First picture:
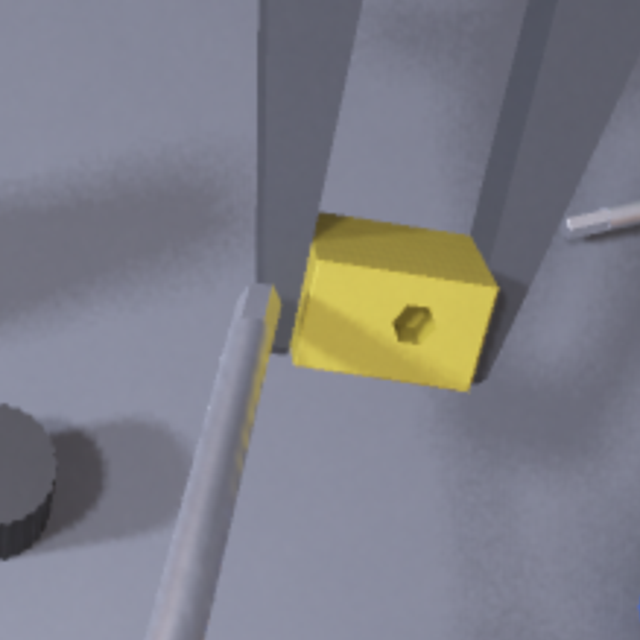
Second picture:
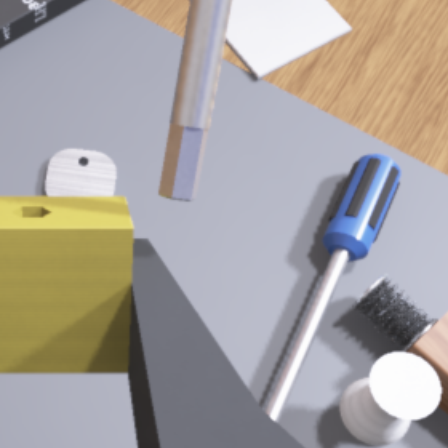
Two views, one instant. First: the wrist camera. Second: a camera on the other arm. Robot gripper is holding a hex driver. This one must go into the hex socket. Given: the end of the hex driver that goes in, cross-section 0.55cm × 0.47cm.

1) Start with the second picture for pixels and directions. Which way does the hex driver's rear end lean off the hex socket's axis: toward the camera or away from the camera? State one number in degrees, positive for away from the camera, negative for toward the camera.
9.4

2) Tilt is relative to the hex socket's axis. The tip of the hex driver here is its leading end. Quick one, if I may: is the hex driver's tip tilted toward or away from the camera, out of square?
Toward

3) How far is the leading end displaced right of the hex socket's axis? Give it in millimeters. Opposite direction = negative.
20.2

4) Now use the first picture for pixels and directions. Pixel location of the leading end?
(259, 300)

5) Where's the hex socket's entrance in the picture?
(414, 325)

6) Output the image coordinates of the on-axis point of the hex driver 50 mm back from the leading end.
(204, 521)

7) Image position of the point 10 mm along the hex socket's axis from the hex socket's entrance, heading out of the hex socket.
(425, 353)

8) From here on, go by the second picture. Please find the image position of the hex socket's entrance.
(31, 212)

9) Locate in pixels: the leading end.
(176, 198)

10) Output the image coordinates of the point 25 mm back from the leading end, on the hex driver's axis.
(209, 11)

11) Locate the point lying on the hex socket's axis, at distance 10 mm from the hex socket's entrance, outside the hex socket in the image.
(31, 142)

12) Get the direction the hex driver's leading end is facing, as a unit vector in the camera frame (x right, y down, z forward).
[-0.14, 0.96, 0.24]

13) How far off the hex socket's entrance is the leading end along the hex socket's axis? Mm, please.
2.3 mm

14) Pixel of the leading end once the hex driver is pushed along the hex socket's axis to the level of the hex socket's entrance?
(175, 214)

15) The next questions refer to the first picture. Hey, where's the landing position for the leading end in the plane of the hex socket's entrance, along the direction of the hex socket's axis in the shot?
(258, 294)

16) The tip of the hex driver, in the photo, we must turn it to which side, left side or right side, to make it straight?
left
